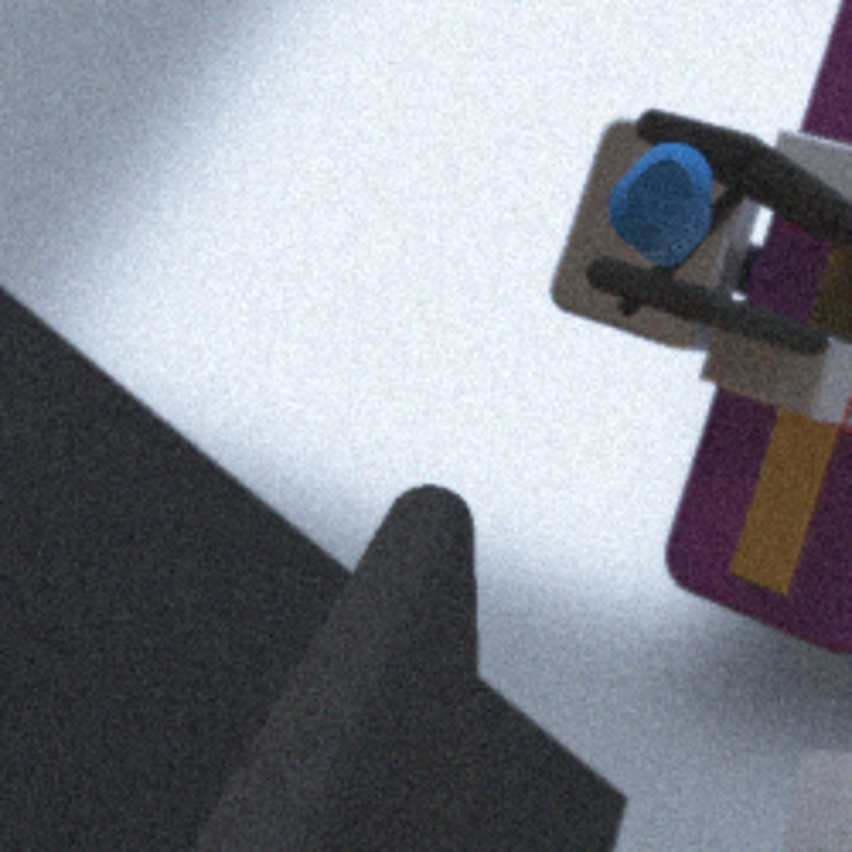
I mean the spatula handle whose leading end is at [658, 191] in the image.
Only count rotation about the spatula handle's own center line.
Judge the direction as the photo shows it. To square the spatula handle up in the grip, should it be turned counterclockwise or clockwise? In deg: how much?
Counterclockwise, 26°
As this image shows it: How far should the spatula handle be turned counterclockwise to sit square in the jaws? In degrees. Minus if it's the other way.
26
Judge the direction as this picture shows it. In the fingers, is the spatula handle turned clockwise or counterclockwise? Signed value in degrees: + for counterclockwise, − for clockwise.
-26
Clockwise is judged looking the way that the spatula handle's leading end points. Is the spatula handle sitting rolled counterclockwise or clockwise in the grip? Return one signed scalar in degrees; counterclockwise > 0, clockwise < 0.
26
